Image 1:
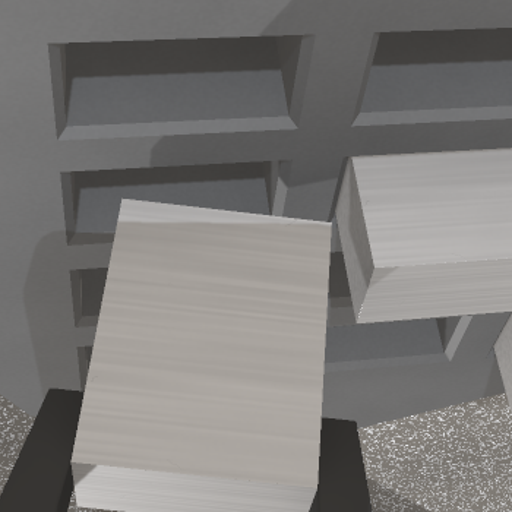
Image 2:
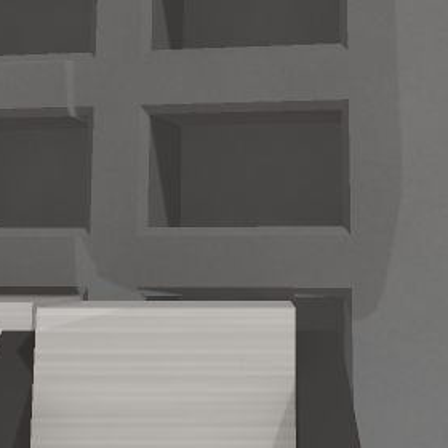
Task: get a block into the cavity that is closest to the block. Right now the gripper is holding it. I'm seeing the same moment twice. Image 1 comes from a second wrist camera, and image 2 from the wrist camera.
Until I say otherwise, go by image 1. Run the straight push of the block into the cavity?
Not yet. Swing the block's tail end 12 deg right, pivoting on its leading end. Move the block 7 mm left and 1 mm toward the camera. Then push it straight in.
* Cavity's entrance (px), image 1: (176,203)
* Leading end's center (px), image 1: (223,240)
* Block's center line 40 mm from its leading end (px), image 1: (193,488)
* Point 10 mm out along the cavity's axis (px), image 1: (181,256)
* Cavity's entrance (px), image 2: (241,357)
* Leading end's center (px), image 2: (186,361)
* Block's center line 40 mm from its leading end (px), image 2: (165,383)
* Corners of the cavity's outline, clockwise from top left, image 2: (143,296), (342,297), (344,423), (140,418)
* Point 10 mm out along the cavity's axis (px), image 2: (226,363)
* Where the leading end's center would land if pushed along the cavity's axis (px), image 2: (198,357)
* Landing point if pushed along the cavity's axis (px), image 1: (219,201)
